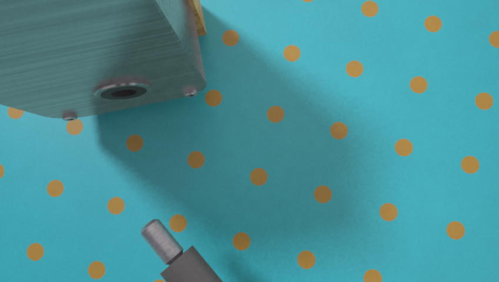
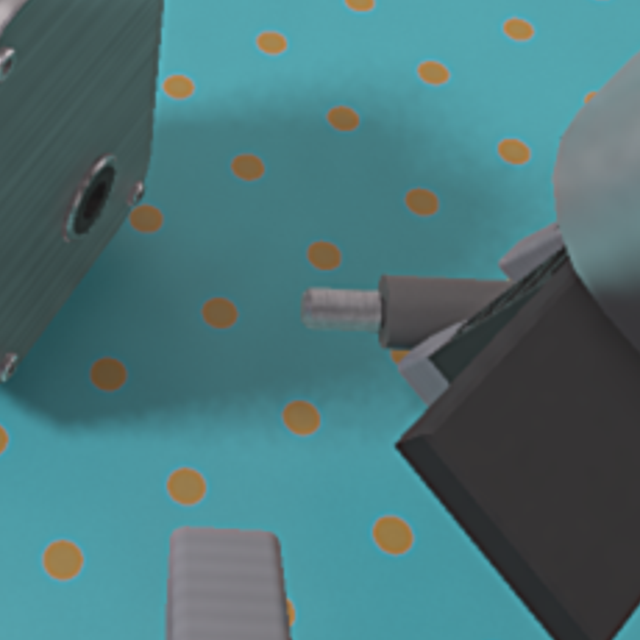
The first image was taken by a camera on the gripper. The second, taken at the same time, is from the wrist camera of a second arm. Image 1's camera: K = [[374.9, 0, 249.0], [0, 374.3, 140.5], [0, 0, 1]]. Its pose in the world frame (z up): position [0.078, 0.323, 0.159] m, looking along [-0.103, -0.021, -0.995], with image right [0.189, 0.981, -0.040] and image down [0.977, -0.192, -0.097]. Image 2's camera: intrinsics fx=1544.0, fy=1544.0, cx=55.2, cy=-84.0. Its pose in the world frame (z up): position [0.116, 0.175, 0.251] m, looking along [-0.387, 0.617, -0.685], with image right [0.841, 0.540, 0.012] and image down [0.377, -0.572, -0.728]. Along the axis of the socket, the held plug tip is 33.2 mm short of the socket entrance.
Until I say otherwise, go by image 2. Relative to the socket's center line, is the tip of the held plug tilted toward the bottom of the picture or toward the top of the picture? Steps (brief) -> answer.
Tip at x=302, y=307
20 mm back along its center line: x=449, y=314
If it were straight, that would be at x=439, y=379
The difference has a component of 63.0 px toward the top of the picture
At about 7.5 px/mm, that's 63.0 / 7.5 = 8.4 mm
Its back end leans asin(8.4 / 20) = 25° that way, so its tip points toward the bottom of the picture
Answer: Down
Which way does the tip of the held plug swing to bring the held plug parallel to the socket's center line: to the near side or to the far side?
Far side
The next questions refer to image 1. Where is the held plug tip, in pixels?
x=147, y=224
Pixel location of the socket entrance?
x=124, y=93
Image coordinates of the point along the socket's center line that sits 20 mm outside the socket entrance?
x=136, y=171
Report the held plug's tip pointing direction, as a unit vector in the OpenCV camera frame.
[-0.66, -0.75, 0.10]
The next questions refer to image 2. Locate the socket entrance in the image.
x=94, y=200
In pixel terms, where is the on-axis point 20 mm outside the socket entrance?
x=216, y=264
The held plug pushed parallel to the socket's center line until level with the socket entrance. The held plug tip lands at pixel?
x=96, y=199
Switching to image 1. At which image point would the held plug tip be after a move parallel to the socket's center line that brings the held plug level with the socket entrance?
x=126, y=93
